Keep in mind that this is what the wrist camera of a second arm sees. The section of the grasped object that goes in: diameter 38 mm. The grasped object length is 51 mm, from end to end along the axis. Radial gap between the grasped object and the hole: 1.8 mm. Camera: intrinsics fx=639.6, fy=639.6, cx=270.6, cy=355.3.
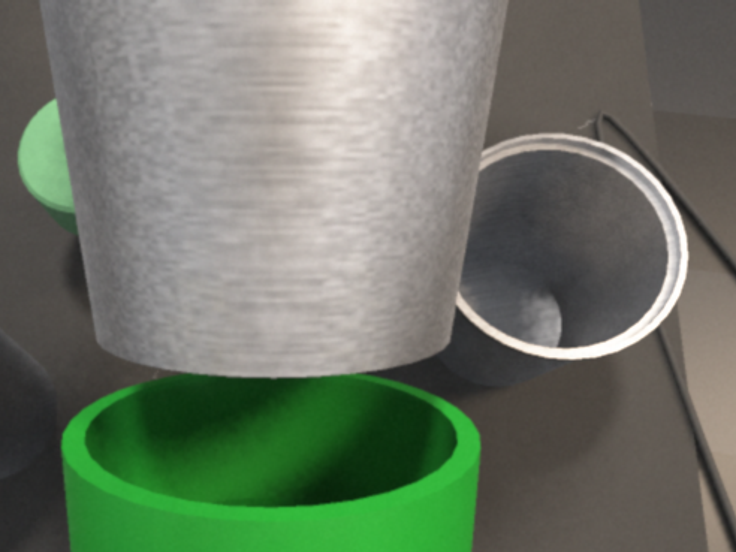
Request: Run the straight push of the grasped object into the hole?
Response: Yes. It's lined up and straight, so push it straight in.
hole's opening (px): (271, 420)
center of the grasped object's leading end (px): (273, 328)
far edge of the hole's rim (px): (271, 370)
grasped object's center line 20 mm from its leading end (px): (273, 138)
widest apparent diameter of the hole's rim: 370 px
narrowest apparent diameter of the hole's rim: 136 px
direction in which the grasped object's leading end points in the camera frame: [0.00, 0.97, 0.26]
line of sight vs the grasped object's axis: 78 degrees

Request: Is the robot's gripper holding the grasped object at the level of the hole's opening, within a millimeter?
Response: no
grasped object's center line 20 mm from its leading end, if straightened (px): (273, 138)
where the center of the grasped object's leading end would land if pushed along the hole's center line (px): (273, 421)
